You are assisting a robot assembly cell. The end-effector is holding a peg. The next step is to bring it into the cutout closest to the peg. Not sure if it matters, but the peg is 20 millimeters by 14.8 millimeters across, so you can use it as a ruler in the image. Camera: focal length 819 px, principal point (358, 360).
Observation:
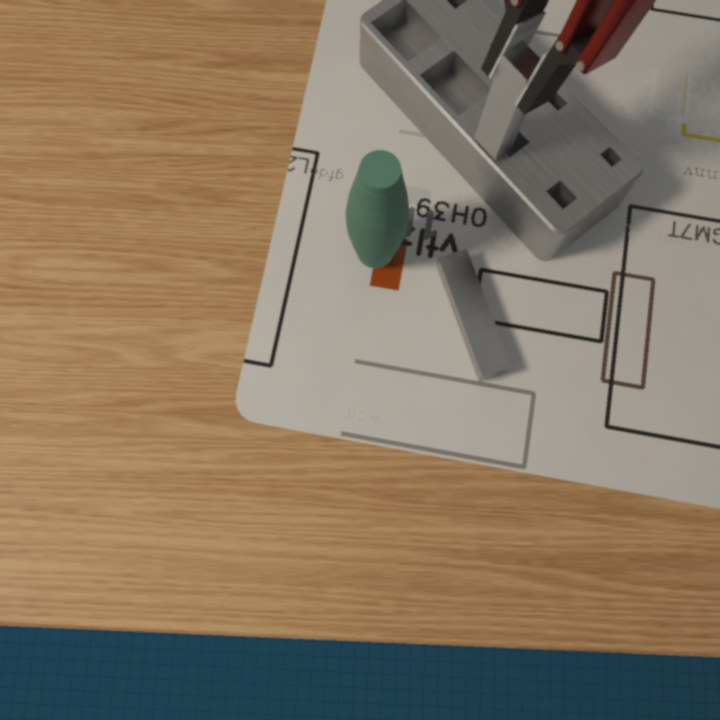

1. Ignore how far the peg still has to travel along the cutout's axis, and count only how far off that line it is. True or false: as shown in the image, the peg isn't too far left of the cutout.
False
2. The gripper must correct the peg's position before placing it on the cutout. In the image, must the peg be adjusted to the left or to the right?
To the right
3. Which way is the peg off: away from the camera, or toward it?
toward
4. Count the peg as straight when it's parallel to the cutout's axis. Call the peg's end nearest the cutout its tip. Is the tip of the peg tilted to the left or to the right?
The tip is tilted to the left.
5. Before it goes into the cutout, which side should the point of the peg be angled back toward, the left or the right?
It should be angled back toward the right.
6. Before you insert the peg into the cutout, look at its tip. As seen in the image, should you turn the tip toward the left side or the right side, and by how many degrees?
The right side, 2 degrees
